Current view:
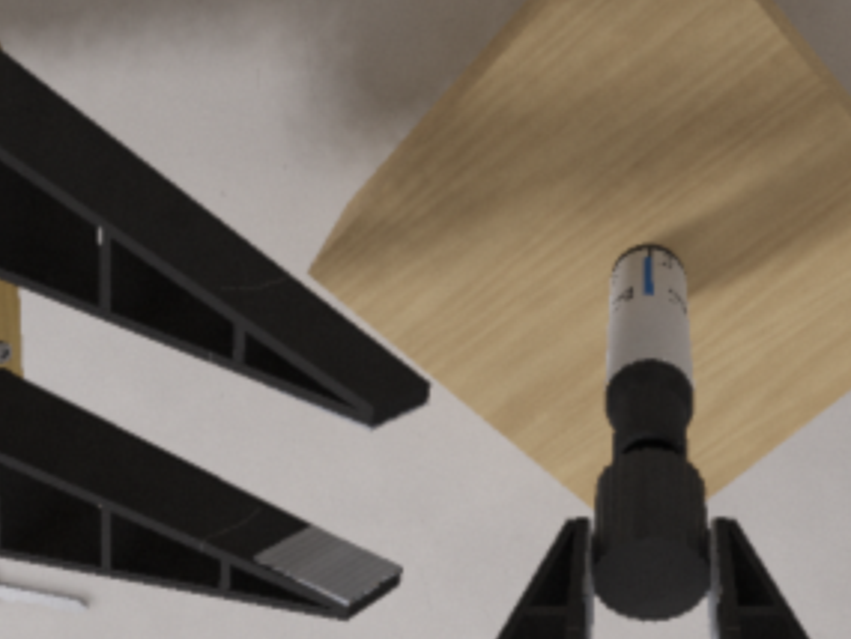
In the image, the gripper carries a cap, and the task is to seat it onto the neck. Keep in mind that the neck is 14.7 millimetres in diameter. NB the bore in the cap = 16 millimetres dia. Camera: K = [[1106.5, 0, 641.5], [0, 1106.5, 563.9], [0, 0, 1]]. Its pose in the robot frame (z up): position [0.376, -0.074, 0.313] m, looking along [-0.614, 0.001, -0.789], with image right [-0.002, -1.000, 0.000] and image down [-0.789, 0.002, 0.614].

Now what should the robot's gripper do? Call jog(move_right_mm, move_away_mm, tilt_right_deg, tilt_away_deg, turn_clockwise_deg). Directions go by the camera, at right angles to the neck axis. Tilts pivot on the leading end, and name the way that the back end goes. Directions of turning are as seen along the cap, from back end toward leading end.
jog(0.0, -0.9, 0, -7, 0)
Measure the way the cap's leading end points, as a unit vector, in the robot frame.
[0.11, 0.00, -0.99]
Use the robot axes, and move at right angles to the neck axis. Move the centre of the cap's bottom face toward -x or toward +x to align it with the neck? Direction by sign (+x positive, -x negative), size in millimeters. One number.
0.9
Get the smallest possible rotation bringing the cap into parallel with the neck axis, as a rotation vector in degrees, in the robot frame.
[0, 7, 0]
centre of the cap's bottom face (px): (650, 491)
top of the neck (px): (650, 464)
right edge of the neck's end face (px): (688, 463)
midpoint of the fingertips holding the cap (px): (651, 556)
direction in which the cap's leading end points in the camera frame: [0.00, -0.70, 0.71]
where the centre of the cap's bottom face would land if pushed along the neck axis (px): (650, 468)
